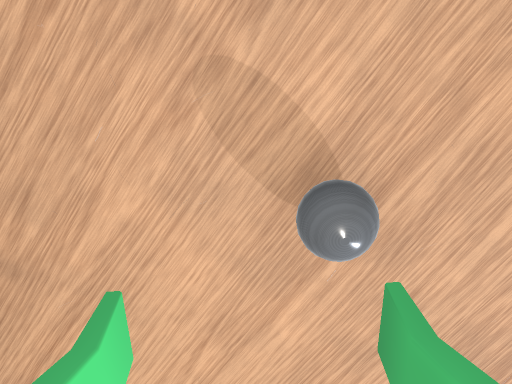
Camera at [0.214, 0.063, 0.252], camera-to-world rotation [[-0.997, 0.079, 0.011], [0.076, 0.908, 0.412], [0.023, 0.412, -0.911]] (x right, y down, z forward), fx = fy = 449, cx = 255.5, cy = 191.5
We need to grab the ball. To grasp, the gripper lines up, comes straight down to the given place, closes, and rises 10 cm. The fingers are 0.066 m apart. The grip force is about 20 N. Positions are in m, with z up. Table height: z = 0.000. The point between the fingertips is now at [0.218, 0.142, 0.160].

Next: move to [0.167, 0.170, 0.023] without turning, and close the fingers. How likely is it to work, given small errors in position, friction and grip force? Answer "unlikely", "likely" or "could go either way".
could go either way
